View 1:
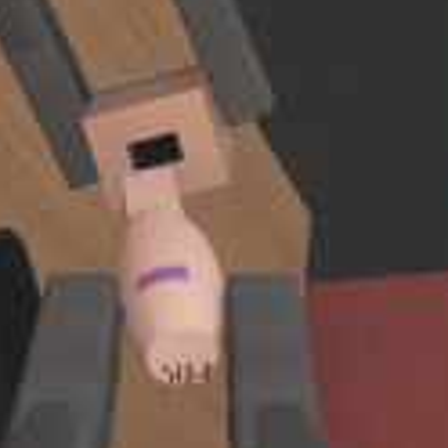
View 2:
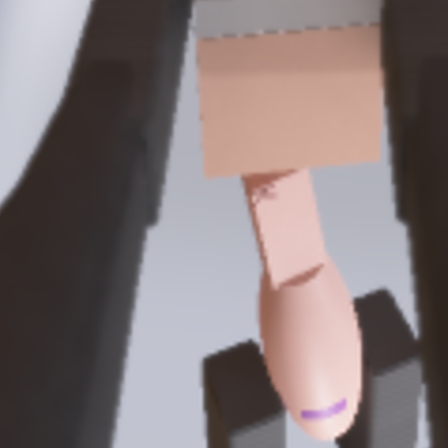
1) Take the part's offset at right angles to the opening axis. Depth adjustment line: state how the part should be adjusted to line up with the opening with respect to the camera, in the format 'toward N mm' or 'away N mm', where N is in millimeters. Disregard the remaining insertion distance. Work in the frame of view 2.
toward 1.8 mm
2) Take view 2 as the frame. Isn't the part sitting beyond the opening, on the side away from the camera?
Yes
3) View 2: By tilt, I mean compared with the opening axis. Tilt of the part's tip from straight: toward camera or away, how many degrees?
Toward, 6°
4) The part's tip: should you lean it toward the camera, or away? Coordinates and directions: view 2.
away
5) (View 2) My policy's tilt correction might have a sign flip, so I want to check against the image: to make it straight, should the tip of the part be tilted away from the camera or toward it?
The tip should be tilted away from the camera.
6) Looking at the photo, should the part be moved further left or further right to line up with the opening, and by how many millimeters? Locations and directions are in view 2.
Further right, 1.6 mm
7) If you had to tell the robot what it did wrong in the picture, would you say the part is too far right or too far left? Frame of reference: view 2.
I'd say it's too far left.
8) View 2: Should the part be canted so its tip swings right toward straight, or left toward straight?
Right
